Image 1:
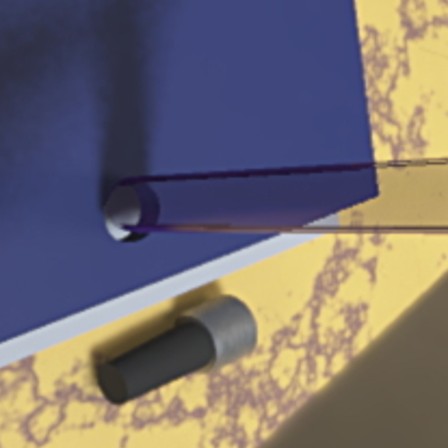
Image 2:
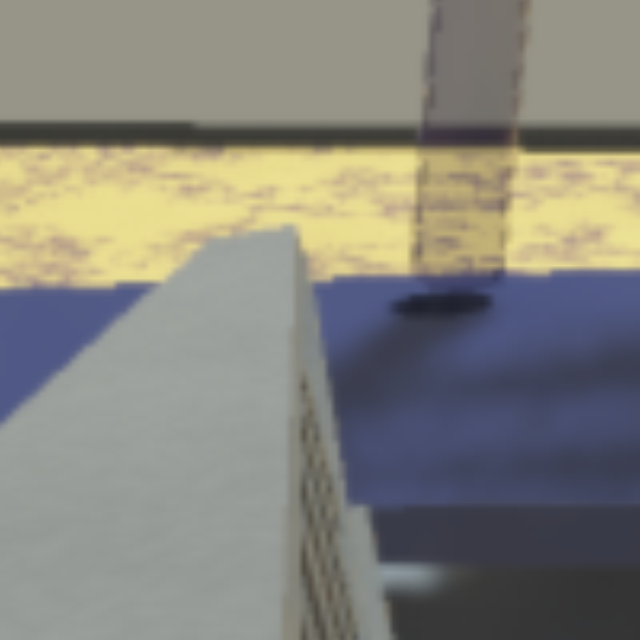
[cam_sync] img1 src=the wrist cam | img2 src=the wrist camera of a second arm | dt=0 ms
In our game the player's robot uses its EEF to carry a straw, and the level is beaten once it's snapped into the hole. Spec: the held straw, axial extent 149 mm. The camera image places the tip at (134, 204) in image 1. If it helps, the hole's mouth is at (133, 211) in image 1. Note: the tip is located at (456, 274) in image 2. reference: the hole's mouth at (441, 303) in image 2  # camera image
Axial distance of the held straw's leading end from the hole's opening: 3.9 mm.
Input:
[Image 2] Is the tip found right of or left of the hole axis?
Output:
Right
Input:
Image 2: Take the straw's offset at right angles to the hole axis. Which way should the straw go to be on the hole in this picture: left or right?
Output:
left
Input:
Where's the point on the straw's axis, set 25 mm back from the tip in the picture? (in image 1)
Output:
(205, 202)
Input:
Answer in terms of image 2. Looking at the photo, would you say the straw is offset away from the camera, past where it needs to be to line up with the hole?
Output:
No
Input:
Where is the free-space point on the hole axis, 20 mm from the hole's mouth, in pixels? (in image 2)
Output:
(429, 128)
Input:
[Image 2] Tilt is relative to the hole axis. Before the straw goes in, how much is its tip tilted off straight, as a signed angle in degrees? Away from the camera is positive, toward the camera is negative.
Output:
+7.6°
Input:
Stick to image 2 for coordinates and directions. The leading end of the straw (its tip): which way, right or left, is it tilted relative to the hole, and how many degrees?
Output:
Left, 8.3°
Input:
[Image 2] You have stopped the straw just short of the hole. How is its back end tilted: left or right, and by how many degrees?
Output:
Right, 8.3°
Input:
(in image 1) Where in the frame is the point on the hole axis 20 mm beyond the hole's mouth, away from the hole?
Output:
(205, 217)
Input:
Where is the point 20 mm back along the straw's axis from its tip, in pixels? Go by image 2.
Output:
(472, 101)
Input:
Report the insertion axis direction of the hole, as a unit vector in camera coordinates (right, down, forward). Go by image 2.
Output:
[0.08, 0.97, 0.21]
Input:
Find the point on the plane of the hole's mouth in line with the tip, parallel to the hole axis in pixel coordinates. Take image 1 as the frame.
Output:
(120, 203)
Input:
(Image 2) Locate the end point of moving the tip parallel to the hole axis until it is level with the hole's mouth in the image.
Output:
(458, 308)
